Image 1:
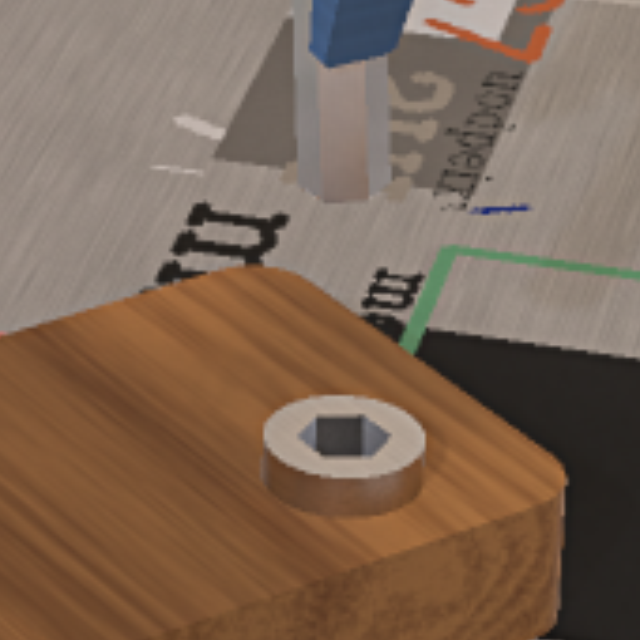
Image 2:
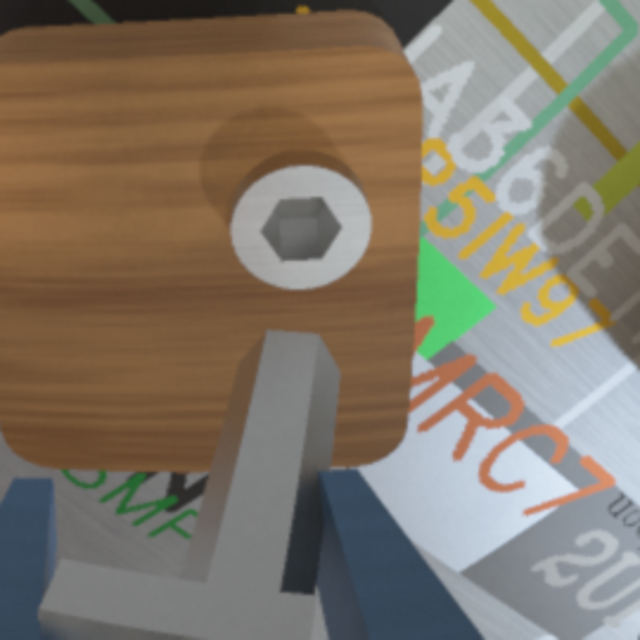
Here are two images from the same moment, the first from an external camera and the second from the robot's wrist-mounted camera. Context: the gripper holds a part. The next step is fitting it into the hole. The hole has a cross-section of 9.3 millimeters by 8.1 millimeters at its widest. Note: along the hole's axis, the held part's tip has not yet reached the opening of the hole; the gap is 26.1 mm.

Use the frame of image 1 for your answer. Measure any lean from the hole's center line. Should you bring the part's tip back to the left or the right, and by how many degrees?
The left, 4°

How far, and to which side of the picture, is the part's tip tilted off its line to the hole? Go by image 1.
4° to the right

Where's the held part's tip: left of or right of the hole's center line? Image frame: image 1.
left

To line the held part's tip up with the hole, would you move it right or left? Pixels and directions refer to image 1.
right

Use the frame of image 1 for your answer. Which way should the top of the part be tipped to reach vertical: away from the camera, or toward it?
toward

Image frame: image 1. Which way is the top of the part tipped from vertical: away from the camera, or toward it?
away

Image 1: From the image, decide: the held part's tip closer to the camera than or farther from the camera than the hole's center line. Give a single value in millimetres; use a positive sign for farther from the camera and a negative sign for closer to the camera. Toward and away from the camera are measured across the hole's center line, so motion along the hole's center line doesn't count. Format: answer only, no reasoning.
2

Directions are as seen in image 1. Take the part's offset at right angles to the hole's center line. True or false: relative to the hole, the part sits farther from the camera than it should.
True

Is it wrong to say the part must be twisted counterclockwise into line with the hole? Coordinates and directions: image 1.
No

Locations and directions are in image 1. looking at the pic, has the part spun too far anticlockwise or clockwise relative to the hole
clockwise

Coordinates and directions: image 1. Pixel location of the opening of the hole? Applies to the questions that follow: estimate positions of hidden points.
(344, 436)

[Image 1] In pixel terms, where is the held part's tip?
(344, 189)

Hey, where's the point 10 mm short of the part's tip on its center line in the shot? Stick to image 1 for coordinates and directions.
(341, 91)

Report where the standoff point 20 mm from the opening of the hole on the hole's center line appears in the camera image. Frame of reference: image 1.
(351, 255)

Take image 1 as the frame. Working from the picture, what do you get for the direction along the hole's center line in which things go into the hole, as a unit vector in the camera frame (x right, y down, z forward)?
[-0.01, 0.92, 0.40]

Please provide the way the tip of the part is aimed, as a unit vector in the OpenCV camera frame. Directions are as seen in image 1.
[0.04, 0.95, 0.30]

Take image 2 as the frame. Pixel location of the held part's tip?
(290, 364)

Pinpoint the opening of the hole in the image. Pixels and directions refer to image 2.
(301, 229)

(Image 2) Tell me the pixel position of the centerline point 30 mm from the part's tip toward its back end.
(237, 627)

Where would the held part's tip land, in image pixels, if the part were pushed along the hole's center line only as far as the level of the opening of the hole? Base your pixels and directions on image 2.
(283, 228)

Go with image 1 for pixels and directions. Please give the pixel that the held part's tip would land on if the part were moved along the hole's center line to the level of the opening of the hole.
(335, 426)

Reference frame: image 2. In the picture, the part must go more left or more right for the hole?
More right

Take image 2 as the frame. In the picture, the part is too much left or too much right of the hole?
Too much left
